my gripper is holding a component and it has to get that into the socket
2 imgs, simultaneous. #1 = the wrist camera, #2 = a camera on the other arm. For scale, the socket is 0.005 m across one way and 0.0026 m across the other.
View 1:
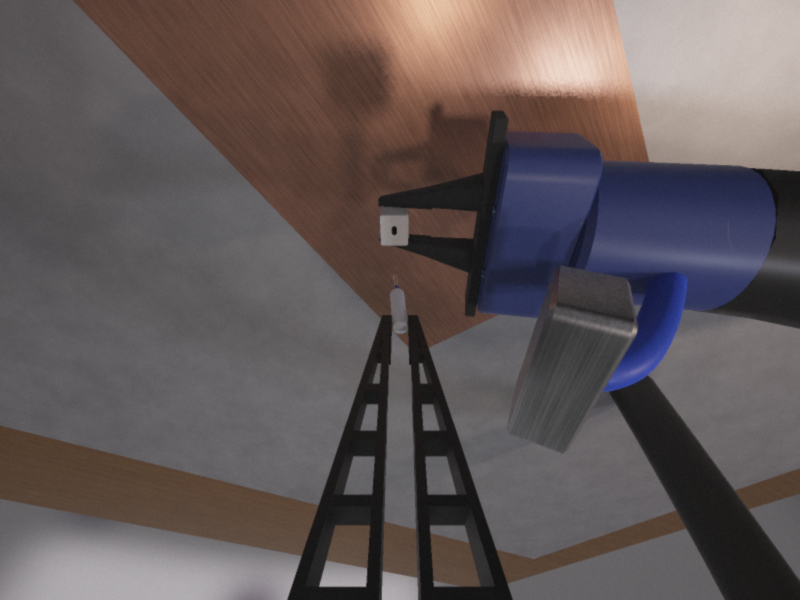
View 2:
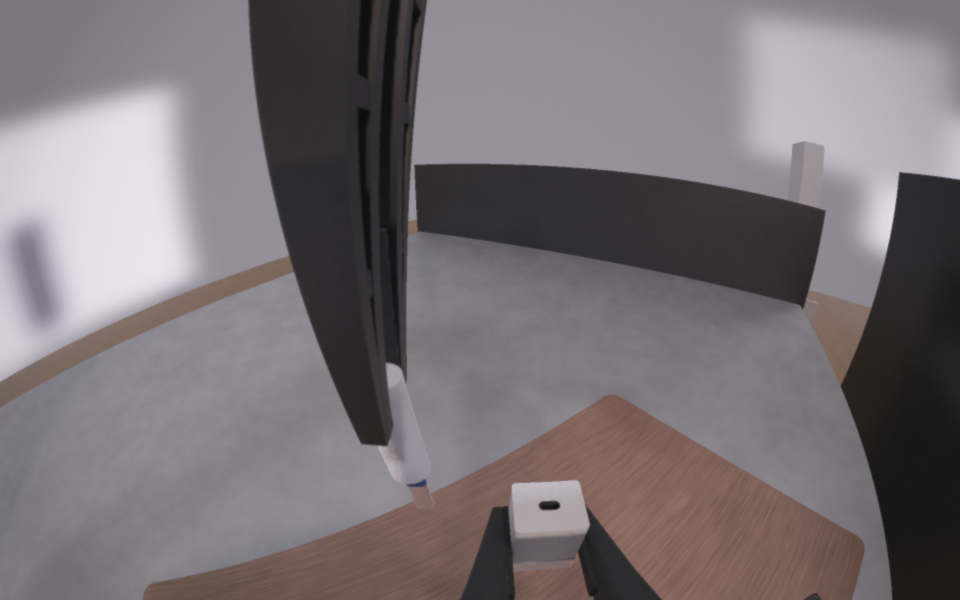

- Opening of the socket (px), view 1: (394, 230)
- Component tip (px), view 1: (395, 277)
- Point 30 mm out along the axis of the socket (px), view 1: (393, 258)
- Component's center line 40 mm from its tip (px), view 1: (400, 327)
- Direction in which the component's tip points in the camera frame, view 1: [-0.07, -0.68, 0.73]
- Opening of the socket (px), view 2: (549, 505)
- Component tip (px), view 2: (425, 505)
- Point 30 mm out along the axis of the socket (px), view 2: (569, 414)
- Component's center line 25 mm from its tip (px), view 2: (398, 439)
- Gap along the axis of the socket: 0.4 mm
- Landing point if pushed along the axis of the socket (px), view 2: (426, 506)
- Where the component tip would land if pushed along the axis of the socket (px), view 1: (395, 276)

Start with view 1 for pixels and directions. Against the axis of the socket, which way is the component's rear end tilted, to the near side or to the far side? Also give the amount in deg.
Far side, 5.9 degrees

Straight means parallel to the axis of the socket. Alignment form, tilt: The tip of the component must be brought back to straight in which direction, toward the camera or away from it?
The tip must be brought back 5.9° away from the camera.

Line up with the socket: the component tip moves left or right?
Left

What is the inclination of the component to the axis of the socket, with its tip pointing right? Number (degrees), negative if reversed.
-4.4

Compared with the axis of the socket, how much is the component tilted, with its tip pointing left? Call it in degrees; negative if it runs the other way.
4.4

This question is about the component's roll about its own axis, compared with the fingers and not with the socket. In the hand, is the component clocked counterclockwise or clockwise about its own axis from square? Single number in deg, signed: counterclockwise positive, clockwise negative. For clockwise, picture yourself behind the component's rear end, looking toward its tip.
0.8

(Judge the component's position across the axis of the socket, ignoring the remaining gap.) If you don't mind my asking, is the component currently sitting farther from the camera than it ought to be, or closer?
farther

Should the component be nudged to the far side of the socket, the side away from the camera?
No

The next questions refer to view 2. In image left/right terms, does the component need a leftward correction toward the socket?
No

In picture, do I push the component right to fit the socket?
Yes
